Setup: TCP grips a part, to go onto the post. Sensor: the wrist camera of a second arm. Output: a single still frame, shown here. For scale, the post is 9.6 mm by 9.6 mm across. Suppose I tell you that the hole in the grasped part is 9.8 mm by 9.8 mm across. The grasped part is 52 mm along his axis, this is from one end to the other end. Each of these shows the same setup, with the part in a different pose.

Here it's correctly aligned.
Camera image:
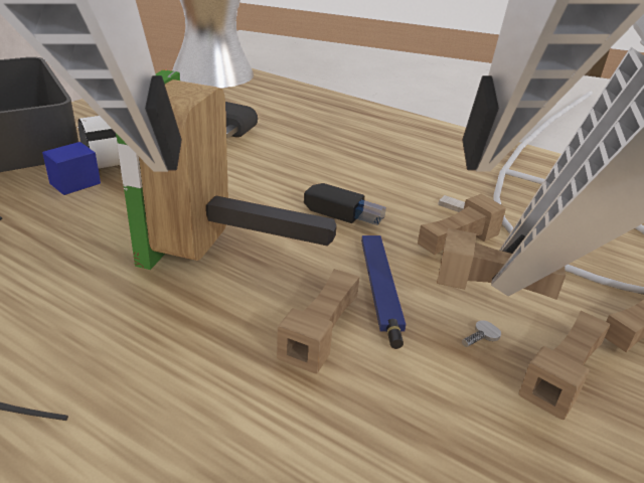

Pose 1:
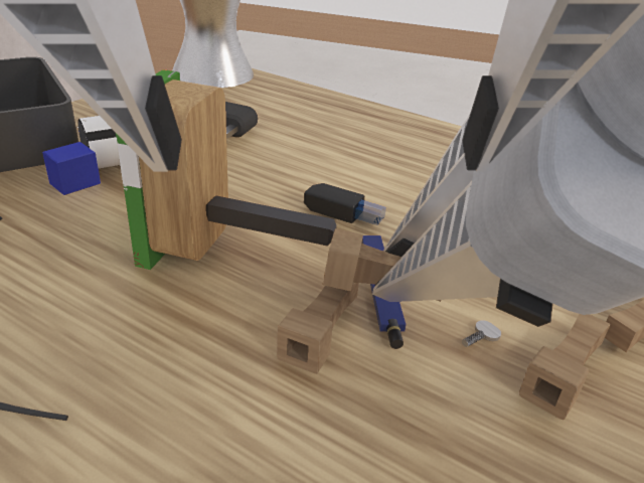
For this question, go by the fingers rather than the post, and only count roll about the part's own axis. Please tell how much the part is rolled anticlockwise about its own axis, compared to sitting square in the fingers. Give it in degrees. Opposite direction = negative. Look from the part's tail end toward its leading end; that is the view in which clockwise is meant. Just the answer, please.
-31
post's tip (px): [334, 233]
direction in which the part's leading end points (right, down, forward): [-0.98, -0.21, 0.06]

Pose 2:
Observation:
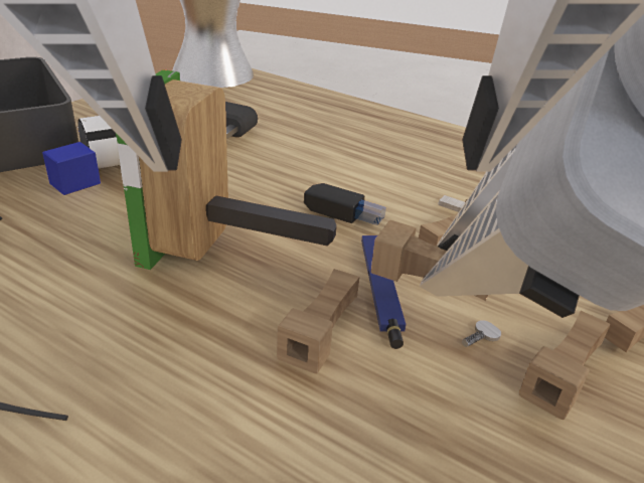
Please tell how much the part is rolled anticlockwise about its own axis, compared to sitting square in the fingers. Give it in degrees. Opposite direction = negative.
-25
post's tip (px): [334, 233]
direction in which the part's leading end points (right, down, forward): [-0.90, -0.29, 0.33]

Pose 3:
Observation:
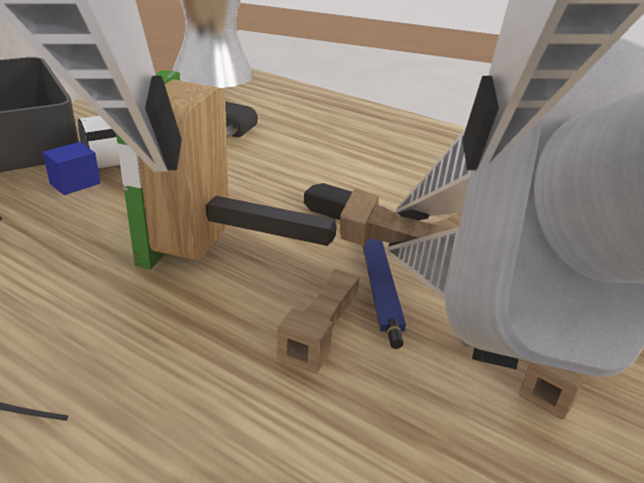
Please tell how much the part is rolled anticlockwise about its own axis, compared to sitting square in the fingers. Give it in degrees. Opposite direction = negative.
-27
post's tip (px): [334, 233]
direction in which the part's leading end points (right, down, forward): [-0.92, -0.30, 0.26]

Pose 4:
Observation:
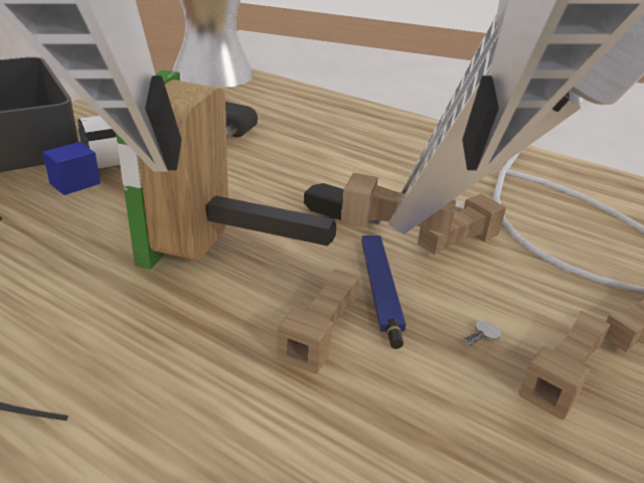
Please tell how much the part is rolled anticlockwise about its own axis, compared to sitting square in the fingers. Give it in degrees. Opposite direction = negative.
-6
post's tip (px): [334, 233]
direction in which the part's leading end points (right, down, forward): [-0.96, -0.20, 0.20]

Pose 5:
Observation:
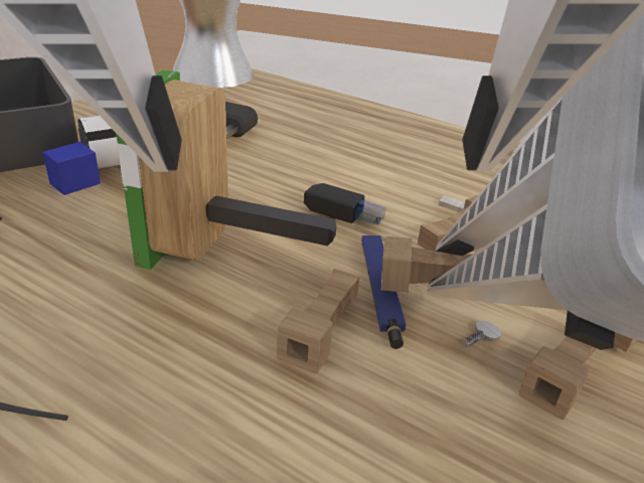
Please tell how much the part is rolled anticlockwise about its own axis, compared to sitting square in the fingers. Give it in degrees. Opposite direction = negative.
-31
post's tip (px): [334, 233]
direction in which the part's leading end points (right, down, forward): [-0.99, -0.08, 0.13]

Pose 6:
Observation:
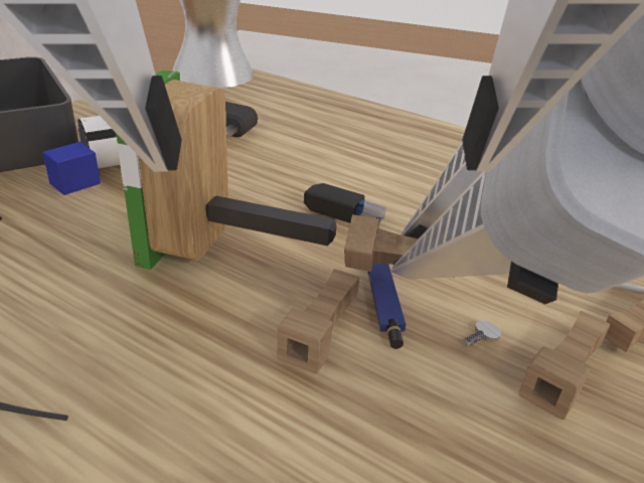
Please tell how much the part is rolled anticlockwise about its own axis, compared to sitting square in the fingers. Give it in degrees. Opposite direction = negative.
0
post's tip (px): [334, 233]
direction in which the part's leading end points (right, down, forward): [-0.97, -0.17, 0.16]

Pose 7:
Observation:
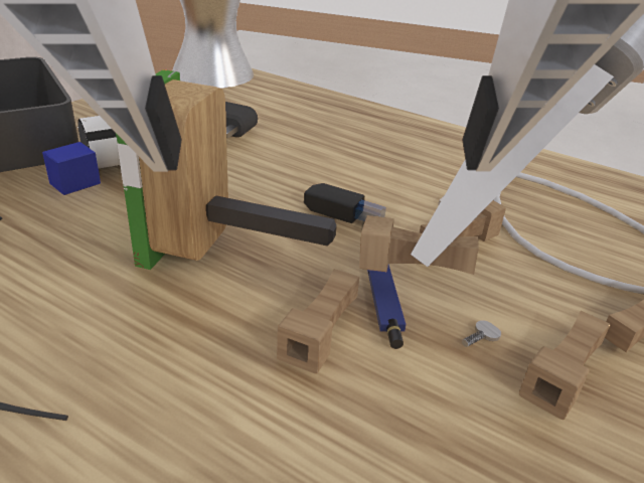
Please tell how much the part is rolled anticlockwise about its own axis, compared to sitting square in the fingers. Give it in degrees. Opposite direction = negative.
28
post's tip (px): [334, 233]
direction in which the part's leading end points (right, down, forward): [-0.98, -0.12, 0.17]
